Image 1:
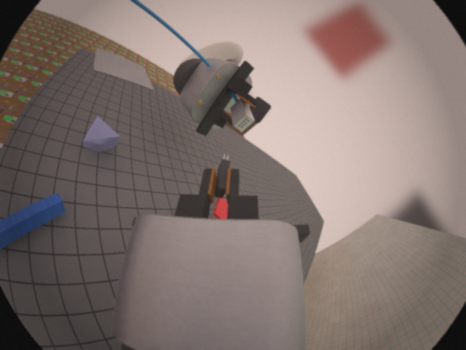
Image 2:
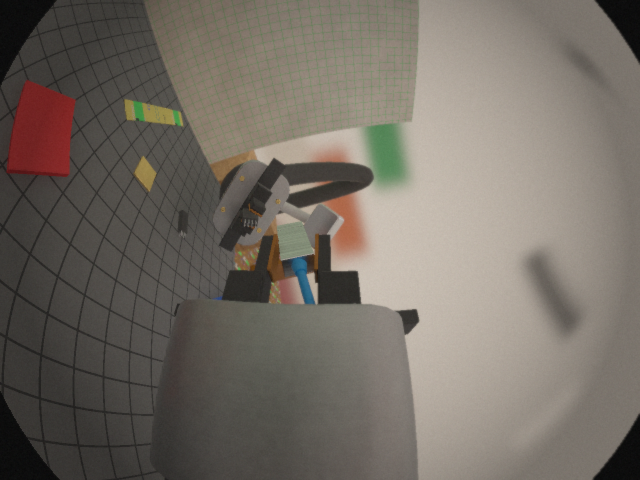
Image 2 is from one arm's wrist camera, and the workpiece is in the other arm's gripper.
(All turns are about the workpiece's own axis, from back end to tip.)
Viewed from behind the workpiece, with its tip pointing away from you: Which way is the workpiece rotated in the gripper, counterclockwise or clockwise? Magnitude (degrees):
22.8° clockwise
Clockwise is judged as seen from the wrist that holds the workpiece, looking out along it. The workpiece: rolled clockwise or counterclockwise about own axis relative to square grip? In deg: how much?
22.8° clockwise
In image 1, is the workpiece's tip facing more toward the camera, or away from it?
away
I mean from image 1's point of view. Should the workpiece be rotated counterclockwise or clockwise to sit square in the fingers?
counterclockwise
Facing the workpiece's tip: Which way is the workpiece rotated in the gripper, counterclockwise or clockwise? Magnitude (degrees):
22.8° counterclockwise
